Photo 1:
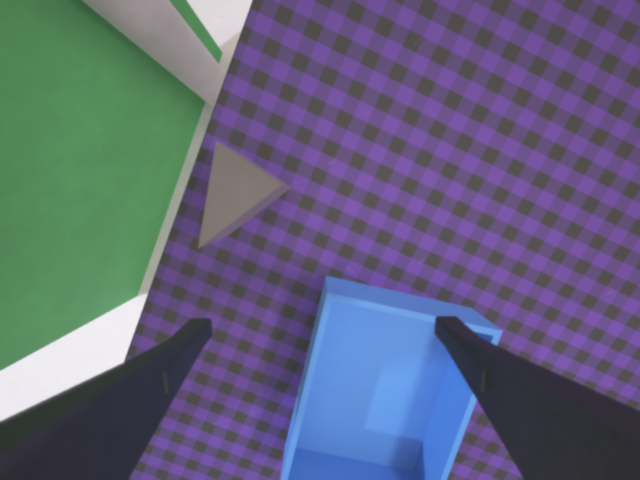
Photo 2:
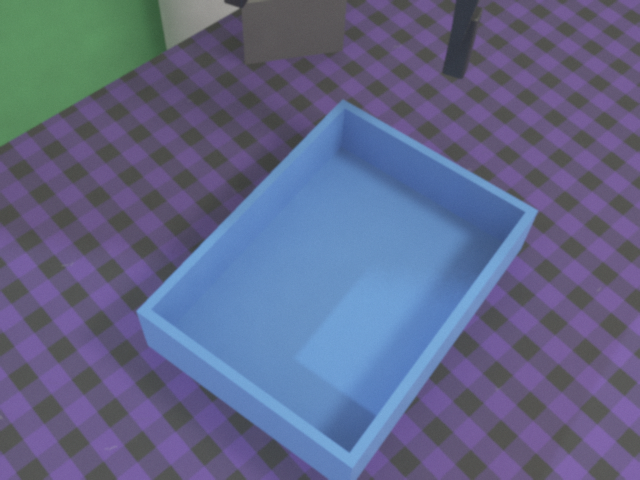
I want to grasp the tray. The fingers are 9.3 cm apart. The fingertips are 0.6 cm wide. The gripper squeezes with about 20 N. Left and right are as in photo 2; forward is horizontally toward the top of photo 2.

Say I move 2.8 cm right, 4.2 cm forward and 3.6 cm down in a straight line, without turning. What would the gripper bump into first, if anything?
The triangular block
